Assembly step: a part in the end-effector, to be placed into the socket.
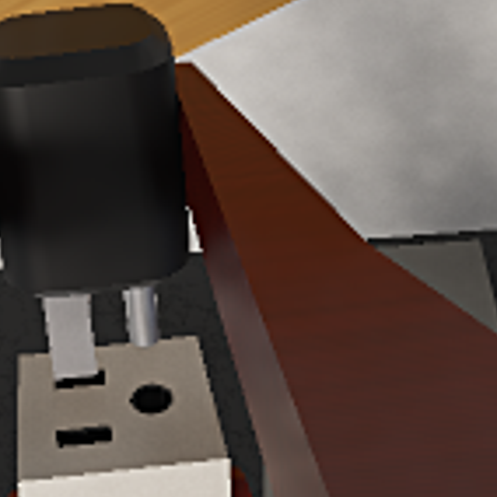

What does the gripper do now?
It's lined up and straight, so push it straight in.
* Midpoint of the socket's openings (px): (114, 403)
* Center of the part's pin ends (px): (107, 344)
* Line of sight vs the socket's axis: 50.0°
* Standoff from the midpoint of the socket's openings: 10.9 mm
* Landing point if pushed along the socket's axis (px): (114, 403)
